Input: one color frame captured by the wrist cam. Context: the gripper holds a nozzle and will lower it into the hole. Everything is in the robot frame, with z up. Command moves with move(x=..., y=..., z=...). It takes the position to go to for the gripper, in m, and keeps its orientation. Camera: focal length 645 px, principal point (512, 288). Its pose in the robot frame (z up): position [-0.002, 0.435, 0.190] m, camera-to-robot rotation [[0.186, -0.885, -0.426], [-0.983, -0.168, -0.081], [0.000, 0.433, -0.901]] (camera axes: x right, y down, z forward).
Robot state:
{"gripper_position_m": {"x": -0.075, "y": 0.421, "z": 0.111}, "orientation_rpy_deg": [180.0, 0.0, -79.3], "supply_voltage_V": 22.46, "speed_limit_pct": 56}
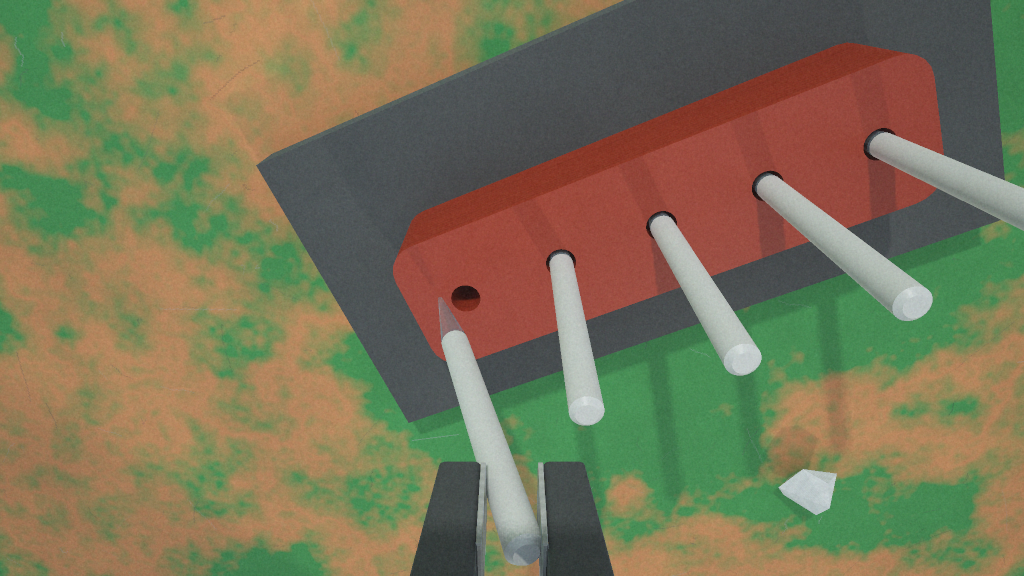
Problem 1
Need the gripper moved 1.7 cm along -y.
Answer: move(x=-0.075, y=0.404, z=0.111)

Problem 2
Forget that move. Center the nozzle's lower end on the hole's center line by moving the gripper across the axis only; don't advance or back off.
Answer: move(x=-0.075, y=0.415, z=0.111)
